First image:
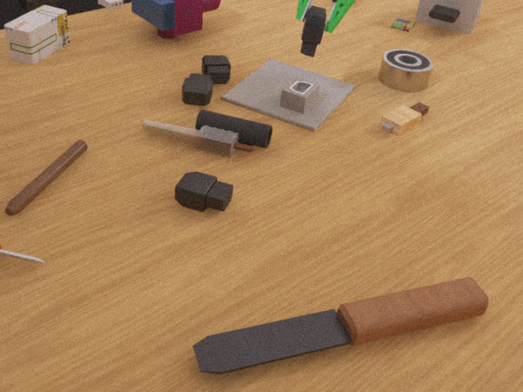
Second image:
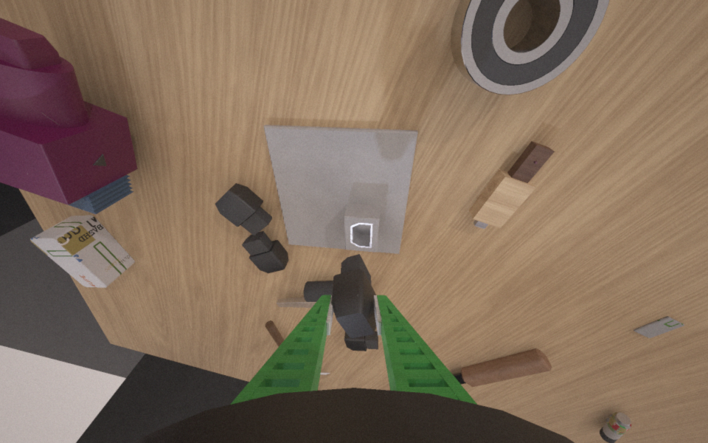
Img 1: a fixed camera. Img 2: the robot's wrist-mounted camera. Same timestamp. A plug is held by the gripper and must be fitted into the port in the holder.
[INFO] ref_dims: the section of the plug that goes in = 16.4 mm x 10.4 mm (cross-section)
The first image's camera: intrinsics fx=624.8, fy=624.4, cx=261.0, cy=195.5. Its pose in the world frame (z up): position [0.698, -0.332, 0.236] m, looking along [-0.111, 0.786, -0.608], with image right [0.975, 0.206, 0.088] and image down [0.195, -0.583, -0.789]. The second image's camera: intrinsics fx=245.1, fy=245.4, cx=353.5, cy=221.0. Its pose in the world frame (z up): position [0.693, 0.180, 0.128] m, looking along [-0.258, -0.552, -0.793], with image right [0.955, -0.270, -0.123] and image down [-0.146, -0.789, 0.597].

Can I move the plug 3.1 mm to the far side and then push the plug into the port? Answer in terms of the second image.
No. Swing the plug's tail end 7° left, pivoting on its tip. Twist it 21° clockwise, as seen from its tail end. Then make that move, and slide it straight in.
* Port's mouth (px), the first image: (301, 86)
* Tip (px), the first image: (307, 50)
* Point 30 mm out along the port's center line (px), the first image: (306, 49)
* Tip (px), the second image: (355, 267)
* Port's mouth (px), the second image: (361, 235)
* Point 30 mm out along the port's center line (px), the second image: (355, 274)
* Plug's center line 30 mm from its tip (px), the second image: (355, 324)
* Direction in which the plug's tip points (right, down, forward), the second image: [0.00, -0.60, 0.80]
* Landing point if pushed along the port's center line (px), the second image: (361, 231)
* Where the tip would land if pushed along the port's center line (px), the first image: (302, 85)
